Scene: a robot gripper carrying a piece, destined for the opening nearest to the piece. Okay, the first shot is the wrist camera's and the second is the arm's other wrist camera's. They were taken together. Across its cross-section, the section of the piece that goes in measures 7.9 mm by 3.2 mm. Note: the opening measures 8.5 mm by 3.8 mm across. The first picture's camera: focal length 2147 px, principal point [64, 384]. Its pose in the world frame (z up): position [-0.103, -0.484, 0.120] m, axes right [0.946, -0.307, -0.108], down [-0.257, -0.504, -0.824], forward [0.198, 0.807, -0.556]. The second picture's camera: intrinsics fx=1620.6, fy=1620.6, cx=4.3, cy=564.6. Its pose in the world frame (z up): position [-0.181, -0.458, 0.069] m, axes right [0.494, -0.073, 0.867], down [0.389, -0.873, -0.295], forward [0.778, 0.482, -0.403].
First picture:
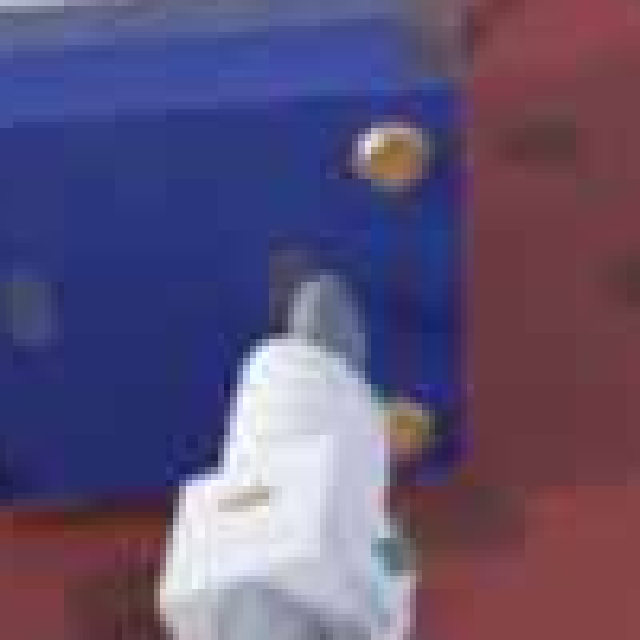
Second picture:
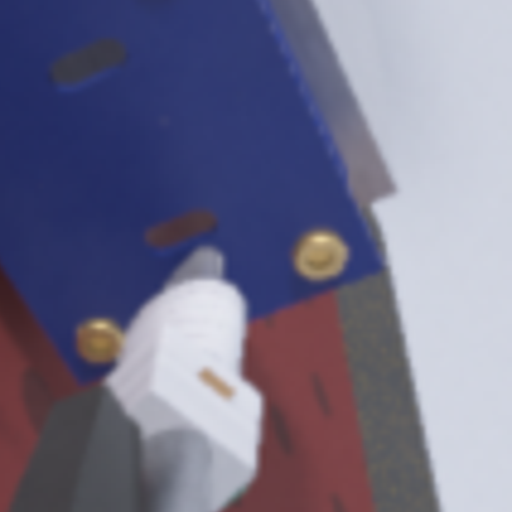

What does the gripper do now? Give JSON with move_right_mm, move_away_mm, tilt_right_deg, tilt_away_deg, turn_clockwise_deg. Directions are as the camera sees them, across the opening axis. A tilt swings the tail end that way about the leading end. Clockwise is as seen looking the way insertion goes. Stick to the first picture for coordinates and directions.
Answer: {"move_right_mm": -3.5, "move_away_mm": -0.1, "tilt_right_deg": 10, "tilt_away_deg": 1, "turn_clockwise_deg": 24}
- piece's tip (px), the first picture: [335, 298]
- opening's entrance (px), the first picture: [291, 293]
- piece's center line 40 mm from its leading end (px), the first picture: [285, 614]
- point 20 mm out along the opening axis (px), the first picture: [309, 432]
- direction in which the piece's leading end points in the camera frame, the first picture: [0.19, -0.56, 0.80]
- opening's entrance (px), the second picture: [180, 232]
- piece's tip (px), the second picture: [195, 265]
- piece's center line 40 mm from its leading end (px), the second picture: [160, 456]
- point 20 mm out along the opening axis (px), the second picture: [177, 343]
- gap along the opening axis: 1.6 mm
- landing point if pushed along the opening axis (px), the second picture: [195, 257]
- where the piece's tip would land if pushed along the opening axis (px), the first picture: [334, 288]
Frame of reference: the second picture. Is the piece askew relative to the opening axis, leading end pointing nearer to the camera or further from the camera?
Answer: further
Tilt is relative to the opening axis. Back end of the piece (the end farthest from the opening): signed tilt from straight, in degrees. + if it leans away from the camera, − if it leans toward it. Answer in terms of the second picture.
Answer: -9°
